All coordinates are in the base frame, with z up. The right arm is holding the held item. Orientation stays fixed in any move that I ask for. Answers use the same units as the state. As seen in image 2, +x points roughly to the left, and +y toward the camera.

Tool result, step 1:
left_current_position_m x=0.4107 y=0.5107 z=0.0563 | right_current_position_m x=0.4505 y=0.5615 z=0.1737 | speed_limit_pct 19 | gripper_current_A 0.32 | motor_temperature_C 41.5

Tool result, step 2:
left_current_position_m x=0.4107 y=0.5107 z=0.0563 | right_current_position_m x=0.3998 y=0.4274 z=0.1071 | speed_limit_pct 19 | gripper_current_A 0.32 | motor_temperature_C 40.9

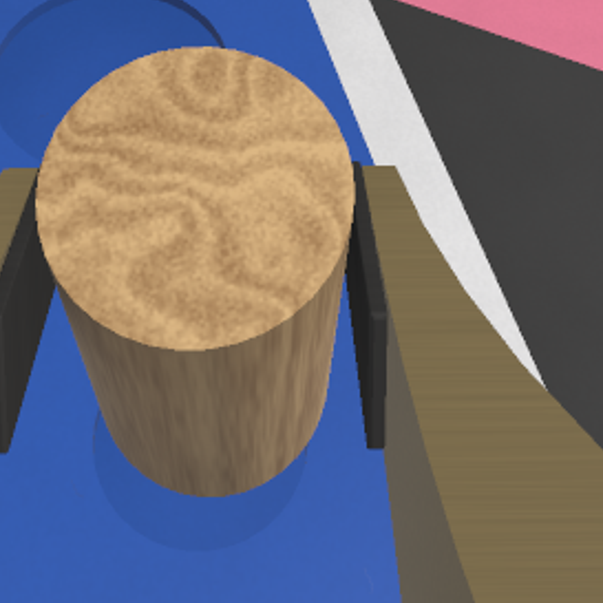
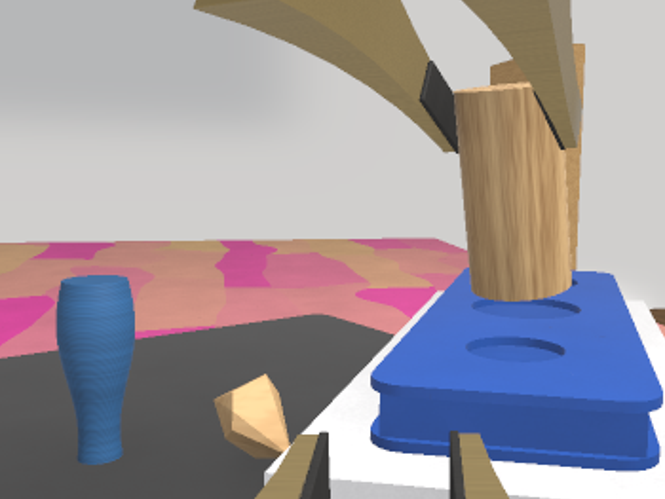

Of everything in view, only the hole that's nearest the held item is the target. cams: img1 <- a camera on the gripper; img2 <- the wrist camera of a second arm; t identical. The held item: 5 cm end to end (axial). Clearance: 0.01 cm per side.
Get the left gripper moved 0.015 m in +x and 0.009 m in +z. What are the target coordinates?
x=0.4257 y=0.5107 z=0.0653
